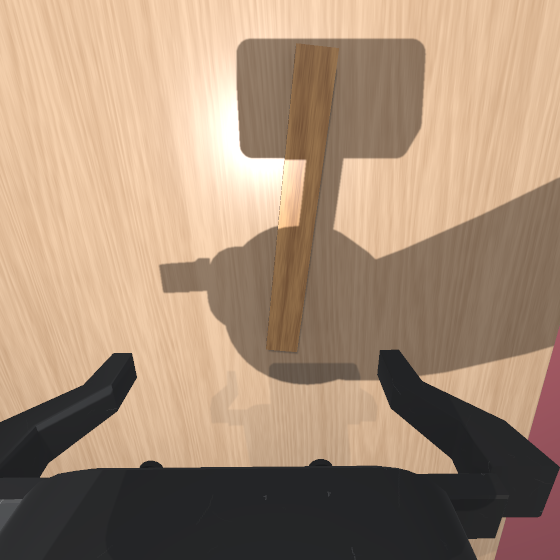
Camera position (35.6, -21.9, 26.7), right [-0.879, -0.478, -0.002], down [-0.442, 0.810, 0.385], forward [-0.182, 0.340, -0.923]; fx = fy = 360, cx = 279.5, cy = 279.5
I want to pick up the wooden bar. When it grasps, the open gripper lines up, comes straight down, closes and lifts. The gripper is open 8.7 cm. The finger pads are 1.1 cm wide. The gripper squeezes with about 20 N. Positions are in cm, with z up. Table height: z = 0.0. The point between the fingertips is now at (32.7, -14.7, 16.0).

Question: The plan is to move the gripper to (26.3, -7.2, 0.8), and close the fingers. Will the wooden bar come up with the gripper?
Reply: No.

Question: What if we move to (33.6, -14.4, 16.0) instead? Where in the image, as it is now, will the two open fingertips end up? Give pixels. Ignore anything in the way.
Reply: (105, 361) and (349, 358)

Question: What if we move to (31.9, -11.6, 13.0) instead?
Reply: (150, 382) and (337, 380)
